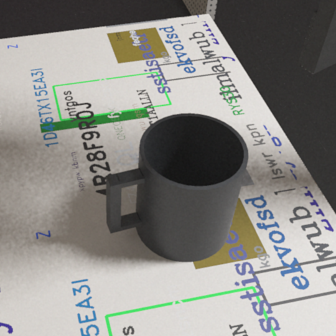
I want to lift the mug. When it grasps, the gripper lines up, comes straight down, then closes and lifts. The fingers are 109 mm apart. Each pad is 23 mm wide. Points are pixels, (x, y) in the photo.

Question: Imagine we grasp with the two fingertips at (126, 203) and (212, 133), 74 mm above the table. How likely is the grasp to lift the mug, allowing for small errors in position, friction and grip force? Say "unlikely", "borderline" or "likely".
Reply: likely
